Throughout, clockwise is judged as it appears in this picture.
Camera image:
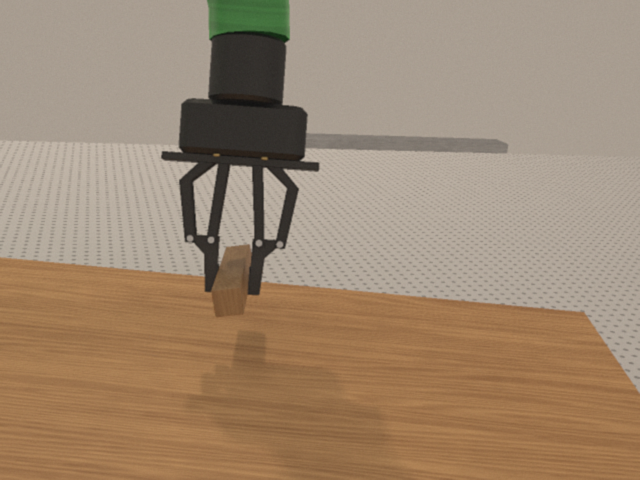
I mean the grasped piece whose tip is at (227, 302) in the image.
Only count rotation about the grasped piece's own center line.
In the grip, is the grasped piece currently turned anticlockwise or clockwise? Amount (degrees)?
Anticlockwise, 11 degrees

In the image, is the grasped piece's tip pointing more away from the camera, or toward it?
Toward
